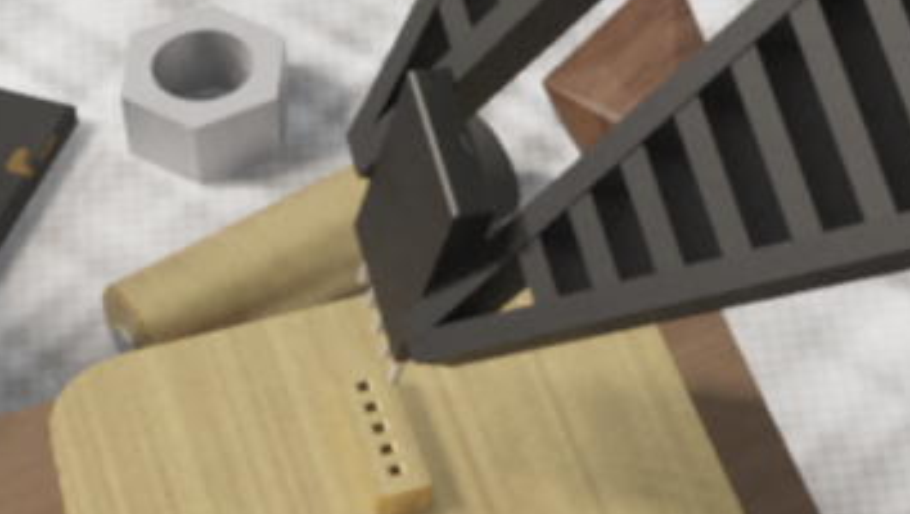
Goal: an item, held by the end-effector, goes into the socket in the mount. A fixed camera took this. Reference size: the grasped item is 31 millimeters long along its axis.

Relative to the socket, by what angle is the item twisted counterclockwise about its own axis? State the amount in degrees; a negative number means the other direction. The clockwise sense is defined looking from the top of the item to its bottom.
0

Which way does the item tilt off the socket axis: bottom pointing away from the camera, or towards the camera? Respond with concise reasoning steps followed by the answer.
Bottom at [377, 330]
30 mm back along its center line: [449, 146]
If it were straight, that would be at [357, 80]
The difference has a component of 58.8 px towards the camera
At about 8.83 px/mm, that's 58.8 / 8.83 = 6.7 mm
Its top leans asin(6.7 / 30) = 13° that way, so its bottom points away from the camera
Final answer: Away

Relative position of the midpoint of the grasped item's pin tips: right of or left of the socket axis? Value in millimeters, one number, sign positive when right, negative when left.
0.5

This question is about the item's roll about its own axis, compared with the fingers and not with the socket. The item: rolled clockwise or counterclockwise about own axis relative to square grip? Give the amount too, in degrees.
0°

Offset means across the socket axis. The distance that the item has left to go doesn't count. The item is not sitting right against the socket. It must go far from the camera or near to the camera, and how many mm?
Near to the camera, by 4.4 mm.

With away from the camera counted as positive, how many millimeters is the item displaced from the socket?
4.4 mm

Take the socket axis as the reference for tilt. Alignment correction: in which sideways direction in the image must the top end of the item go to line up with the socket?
Left

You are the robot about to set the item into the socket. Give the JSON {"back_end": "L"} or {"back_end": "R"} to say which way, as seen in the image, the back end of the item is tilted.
{"back_end": "R"}

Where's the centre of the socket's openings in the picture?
[379, 426]

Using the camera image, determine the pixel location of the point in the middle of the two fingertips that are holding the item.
[398, 250]

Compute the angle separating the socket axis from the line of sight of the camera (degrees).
40°

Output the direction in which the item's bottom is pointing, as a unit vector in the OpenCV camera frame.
[-0.22, 0.45, 0.86]

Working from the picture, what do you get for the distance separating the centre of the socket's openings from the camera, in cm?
28.4 cm

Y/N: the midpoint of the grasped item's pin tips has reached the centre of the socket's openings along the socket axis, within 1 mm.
No

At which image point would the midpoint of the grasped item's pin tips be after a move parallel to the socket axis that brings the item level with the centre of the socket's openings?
[381, 389]

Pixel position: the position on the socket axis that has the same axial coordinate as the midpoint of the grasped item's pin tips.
[374, 368]
